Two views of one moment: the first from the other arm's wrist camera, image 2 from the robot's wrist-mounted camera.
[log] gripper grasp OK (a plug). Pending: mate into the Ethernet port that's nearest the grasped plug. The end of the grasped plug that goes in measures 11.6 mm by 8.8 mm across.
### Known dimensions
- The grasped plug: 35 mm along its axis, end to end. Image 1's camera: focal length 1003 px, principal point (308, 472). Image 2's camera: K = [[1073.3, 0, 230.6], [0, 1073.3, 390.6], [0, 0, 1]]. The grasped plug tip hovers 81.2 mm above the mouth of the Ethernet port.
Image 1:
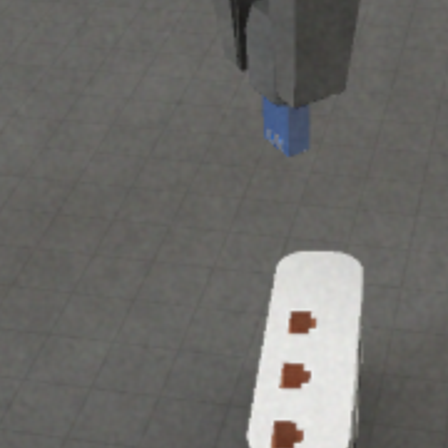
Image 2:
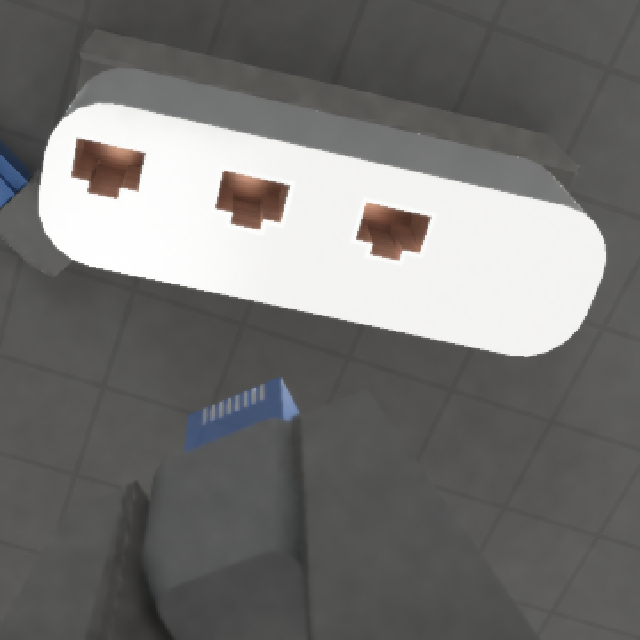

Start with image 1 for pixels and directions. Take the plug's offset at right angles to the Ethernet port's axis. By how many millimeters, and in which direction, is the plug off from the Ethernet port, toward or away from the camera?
1 mm toward the camera

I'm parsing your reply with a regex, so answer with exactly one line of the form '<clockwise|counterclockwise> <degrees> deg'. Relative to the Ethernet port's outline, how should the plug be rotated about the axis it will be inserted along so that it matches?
clockwise 38 deg

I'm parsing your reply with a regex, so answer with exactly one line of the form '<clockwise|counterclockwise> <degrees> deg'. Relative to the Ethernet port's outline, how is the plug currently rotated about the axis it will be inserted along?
counterclockwise 38 deg
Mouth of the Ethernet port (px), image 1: (292, 376)
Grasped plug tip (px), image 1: (287, 144)
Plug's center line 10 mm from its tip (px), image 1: (285, 107)
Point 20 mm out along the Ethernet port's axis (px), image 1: (290, 327)
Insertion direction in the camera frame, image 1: [0.01, 0.67, 0.74]
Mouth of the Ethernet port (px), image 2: (252, 196)
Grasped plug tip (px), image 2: (246, 418)
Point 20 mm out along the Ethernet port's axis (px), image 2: (252, 233)
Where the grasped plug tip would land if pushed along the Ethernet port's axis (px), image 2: (246, 199)
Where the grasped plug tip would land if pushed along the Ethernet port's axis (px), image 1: (294, 377)

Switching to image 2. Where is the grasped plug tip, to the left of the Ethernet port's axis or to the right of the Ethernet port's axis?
Left

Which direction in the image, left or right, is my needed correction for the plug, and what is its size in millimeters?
Right, 1 mm
